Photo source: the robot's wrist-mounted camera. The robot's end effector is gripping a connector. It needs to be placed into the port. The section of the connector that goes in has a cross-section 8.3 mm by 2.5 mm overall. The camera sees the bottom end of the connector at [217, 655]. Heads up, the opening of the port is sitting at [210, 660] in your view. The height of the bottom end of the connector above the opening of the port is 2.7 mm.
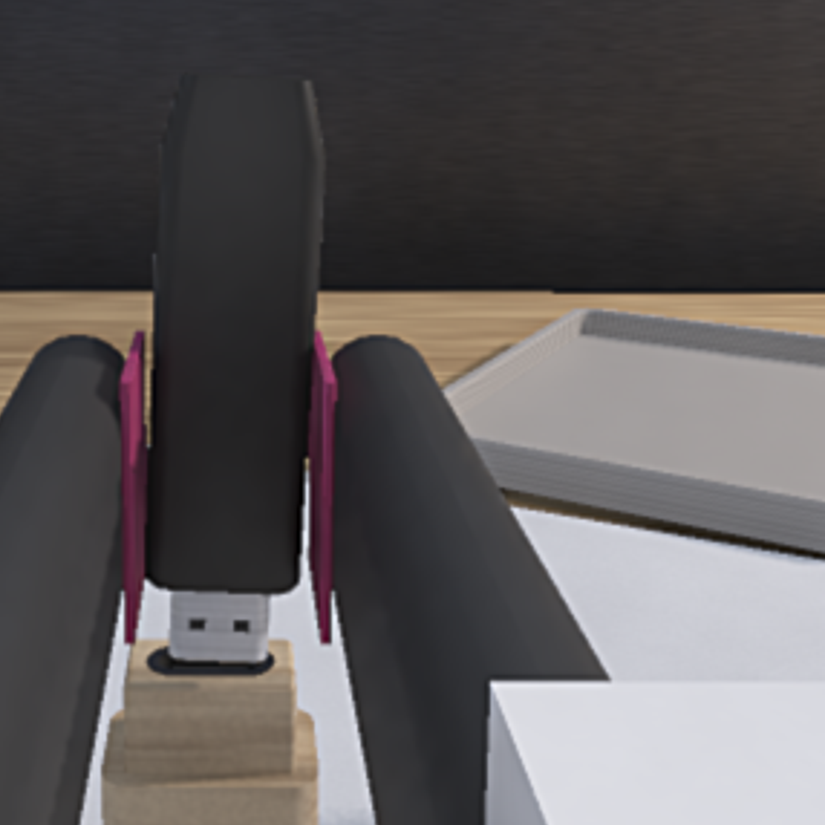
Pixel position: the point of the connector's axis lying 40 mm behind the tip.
[240, 182]
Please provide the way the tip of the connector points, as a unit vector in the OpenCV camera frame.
[-0.05, 0.98, 0.17]
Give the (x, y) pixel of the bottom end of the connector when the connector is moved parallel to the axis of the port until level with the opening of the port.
[217, 684]
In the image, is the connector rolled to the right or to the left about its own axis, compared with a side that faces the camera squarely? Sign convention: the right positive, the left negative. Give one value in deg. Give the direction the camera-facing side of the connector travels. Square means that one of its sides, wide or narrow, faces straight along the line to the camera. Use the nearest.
1
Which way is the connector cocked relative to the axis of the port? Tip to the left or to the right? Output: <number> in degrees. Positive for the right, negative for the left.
-3
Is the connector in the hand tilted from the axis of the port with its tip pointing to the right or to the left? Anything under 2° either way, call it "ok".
left
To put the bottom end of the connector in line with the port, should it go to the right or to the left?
left
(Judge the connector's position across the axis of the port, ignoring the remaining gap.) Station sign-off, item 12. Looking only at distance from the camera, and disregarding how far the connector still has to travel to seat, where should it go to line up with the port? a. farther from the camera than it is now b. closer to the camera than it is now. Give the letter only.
a
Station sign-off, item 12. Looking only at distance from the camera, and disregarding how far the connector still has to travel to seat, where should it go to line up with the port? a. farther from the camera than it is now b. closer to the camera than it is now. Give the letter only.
a
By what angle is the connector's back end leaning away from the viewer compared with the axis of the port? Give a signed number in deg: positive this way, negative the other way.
0
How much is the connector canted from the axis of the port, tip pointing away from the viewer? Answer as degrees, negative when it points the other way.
0
